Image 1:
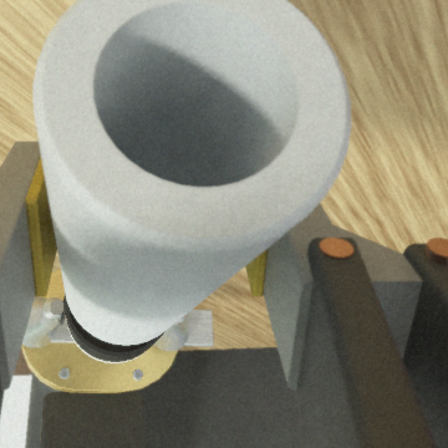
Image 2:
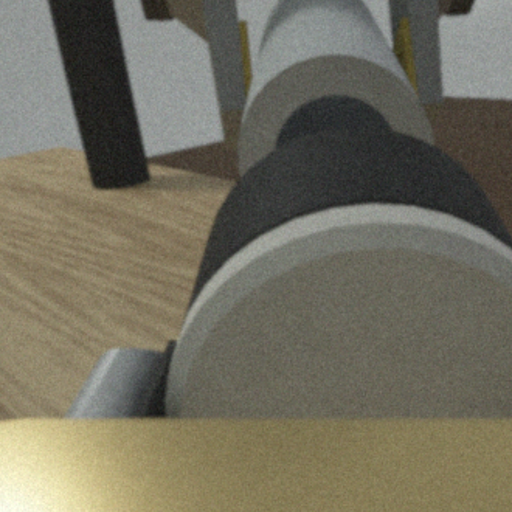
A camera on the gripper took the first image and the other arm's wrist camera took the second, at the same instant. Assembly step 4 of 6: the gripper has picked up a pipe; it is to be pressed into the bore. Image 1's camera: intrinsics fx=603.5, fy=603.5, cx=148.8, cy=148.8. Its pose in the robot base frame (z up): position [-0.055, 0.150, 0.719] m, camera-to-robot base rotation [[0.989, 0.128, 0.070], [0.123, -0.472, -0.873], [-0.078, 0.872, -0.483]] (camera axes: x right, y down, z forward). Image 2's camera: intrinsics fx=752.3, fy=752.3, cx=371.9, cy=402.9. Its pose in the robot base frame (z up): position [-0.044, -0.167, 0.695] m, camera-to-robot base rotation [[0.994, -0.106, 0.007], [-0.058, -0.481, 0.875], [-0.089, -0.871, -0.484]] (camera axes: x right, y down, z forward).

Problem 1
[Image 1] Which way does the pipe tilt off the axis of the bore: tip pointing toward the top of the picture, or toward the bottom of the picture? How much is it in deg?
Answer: 1° up

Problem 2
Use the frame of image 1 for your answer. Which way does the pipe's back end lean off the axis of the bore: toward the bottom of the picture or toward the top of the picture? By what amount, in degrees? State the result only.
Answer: 1° down
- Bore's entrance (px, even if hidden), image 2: (357, 282)
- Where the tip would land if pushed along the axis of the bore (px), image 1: (117, 306)
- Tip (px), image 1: (126, 280)
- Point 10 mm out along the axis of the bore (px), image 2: (353, 253)
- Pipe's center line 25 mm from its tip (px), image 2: (332, 125)
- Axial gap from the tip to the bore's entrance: 47 mm
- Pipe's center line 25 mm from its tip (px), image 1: (133, 263)

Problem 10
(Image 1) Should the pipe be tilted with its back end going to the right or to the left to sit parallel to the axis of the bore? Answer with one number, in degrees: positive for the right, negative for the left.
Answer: 0
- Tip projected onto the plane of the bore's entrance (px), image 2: (349, 261)

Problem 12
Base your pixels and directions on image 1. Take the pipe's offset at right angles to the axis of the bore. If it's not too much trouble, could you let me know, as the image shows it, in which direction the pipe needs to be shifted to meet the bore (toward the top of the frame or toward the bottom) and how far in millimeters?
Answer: Toward the top of the frame, 3 mm
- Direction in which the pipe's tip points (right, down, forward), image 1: [-0.10, 0.38, 0.92]
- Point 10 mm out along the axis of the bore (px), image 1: (121, 293)

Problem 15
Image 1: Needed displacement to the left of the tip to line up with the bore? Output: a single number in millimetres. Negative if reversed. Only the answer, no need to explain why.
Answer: -1

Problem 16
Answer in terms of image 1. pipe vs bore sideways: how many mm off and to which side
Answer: 1 mm, left
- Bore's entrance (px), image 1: (120, 298)
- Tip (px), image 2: (337, 161)

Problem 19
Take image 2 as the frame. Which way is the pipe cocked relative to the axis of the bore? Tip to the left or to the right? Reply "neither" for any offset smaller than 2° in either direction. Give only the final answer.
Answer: neither
